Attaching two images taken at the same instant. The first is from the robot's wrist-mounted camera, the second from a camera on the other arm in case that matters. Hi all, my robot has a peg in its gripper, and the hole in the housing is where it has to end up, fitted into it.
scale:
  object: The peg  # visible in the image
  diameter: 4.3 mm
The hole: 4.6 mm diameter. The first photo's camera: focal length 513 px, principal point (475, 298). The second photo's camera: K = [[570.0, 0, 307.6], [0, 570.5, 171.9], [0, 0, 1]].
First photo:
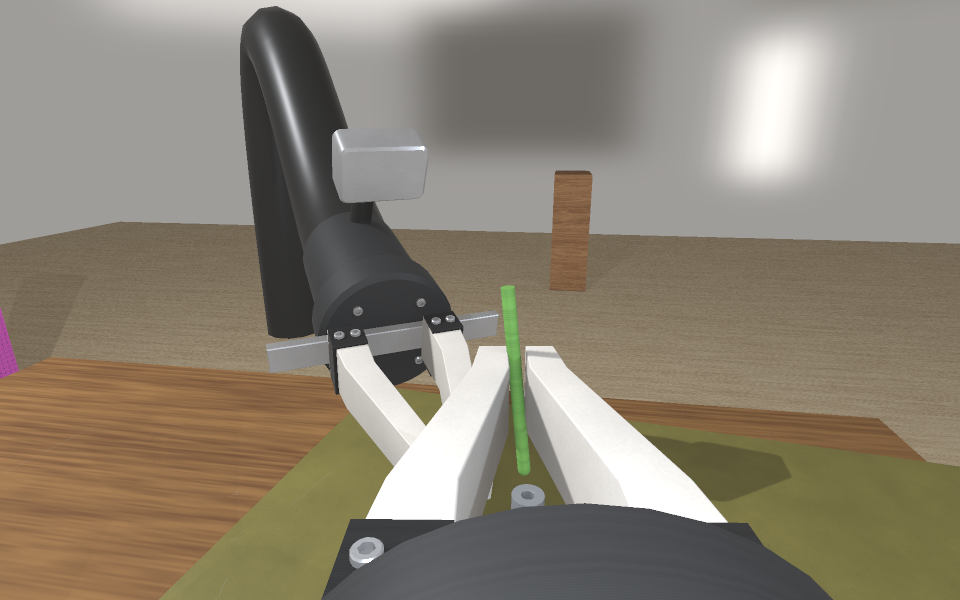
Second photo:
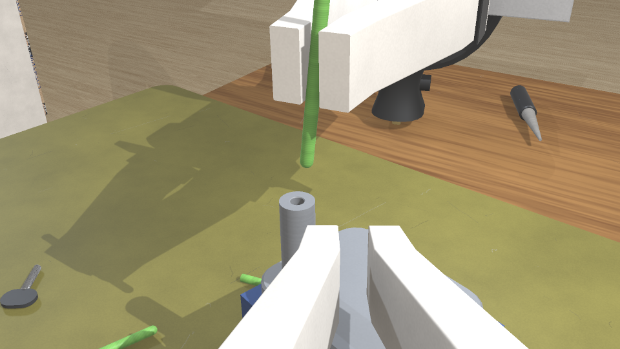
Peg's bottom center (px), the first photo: (524, 474)
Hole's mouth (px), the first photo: (528, 494)
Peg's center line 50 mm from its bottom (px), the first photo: (512, 339)
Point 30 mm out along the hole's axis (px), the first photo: (530, 420)
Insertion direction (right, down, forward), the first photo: [0.00, 0.95, 0.30]
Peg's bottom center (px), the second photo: (306, 167)
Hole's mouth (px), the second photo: (297, 200)
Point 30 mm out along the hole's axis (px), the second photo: (294, 115)
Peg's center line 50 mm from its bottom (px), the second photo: (321, 10)
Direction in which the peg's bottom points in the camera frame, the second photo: [-0.08, 0.85, 0.52]
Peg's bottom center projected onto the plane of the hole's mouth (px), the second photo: (306, 196)
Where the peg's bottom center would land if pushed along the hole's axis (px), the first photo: (523, 501)
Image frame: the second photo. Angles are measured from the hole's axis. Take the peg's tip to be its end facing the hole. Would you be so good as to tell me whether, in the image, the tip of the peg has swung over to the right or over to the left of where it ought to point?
It has swung 5° over to the left.
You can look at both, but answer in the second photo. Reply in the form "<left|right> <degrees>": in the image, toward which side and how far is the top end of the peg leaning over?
right 5
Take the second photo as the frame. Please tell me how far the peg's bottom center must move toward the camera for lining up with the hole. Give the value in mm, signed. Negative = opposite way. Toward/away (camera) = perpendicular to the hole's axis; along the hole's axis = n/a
2
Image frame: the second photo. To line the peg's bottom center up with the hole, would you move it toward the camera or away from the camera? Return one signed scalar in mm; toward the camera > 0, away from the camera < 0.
2
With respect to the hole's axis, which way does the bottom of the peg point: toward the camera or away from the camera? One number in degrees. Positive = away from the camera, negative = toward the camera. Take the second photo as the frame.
2
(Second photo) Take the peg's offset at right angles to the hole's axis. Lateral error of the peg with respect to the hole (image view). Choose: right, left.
Right
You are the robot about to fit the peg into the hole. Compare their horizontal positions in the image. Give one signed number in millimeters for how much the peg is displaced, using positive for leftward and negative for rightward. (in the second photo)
-3 mm
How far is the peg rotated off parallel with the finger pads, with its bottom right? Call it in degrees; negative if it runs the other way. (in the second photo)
-6
